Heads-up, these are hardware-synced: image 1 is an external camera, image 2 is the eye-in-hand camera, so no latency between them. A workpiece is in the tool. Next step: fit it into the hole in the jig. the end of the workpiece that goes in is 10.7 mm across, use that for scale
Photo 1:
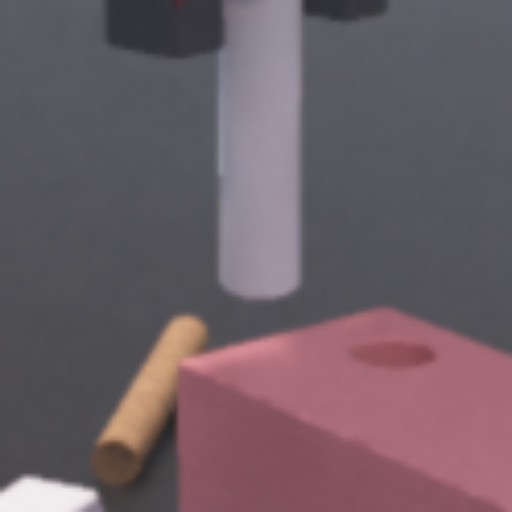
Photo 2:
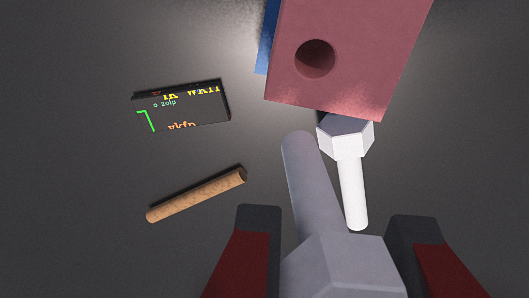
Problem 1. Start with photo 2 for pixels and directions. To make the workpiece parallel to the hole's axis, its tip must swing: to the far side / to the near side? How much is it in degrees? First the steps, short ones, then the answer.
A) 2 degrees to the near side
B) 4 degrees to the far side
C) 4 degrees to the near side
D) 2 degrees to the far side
If it were straight, the workpiece would be seen about 35° from end-on
It's seen about 31° from end-on
Its rear end leans 35 - 31 = 4° to the near side, so its tip points to the far side
So: C

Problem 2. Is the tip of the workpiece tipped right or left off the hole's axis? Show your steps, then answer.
Tip at [298, 146]
50 mm back along its center line: [335, 278]
If it were straight, that would be at [301, 294]
The difference has a component of 34.5 px right
At about 5.34 px/mm, that's 34.5 / 5.34 = 6.5 mm
Its rear end leans asin(6.5 / 50) = 7° that way, so its tip points left
So: Left

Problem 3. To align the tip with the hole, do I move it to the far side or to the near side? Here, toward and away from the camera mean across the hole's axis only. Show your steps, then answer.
Photo 2: tip at [298, 146], hole at [314, 60]
Photo 1: tip at [260, 280], hole at [394, 351]
Let g be the gap along the axis, d the offset away from photo 2's camera, and s the offset to the right in photo 2
s ≈ -6.1 mm
In photo 2 it looks 24.2 mm out along the axis: 0.38 g + 0.92 d + 0.07 s = 24.2
In photo 1 it looks 9.4 mm out along the axis: 0.94 g + 0.17 d - 0.29 s = 9.4
Solving: g = 3.5 mm, d = 25.3 mm
So: Near side
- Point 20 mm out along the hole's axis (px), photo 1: [397, 205]
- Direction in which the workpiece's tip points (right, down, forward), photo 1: [-0.07, 0.89, 0.46]
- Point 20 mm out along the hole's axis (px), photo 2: [319, 94]
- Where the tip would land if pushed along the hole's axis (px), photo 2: [298, 139]
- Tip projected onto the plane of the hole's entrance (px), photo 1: [260, 304]
